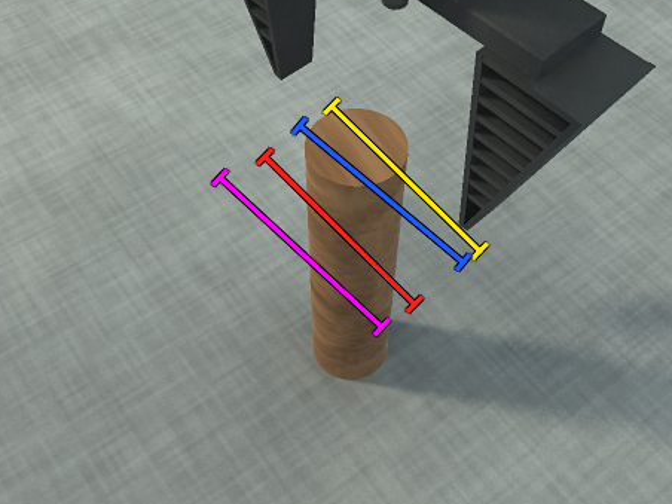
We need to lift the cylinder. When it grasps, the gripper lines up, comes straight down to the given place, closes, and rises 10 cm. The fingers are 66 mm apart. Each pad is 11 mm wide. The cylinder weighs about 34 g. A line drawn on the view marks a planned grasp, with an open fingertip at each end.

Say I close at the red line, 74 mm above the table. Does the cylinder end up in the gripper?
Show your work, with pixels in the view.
Open fingertips: [264, 156] and [414, 304]
Way in: clear.
The fingers overlap it by 31 mm from their tips.
Width at the pads: 26 mm
Once gripped, the pads press on it head-on.
Weight: about 34 g
Center of mass: [352, 262], 6 mm horizontally from the middle of where it's gripped
The pads can hold that.
Answer: Yes.
